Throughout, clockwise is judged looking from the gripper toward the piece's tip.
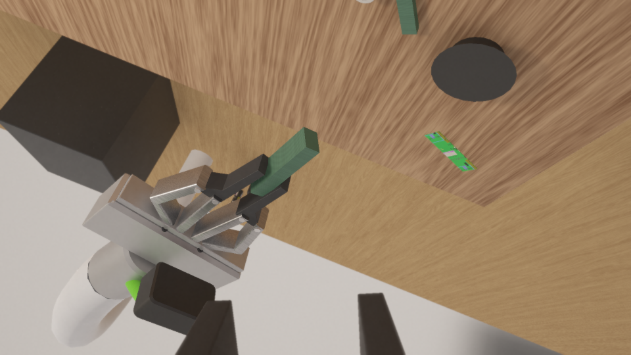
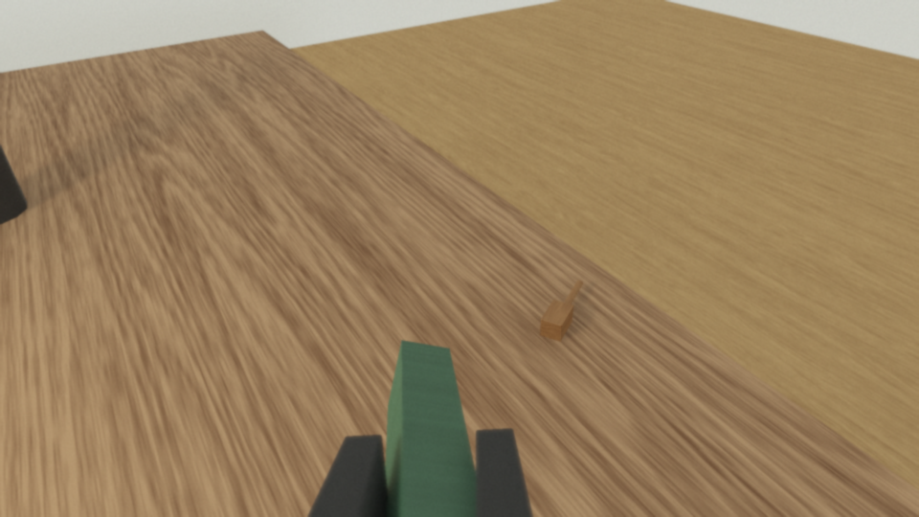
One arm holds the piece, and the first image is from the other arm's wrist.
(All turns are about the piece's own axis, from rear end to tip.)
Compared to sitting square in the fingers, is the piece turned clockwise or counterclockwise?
clockwise
